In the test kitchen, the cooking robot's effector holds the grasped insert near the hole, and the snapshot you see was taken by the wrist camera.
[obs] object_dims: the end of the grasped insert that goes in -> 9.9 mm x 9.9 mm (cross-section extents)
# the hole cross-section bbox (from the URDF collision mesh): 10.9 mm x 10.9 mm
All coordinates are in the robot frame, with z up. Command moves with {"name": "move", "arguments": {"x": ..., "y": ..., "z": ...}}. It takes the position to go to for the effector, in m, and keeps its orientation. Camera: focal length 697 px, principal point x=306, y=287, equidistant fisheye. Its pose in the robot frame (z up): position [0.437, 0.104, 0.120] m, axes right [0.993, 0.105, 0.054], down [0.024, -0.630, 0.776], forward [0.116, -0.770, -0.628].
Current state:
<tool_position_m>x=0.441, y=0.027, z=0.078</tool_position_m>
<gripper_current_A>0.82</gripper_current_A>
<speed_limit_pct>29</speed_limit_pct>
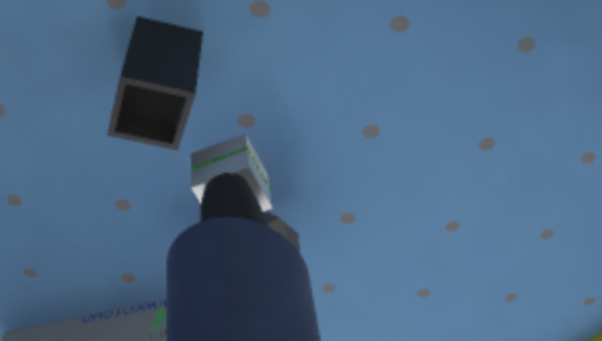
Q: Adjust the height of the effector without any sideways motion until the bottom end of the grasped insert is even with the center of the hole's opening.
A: {"name": "move", "arguments": {"x": 0.441, "y": 0.027, "z": 0.069}}

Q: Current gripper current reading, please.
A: 0.82 A
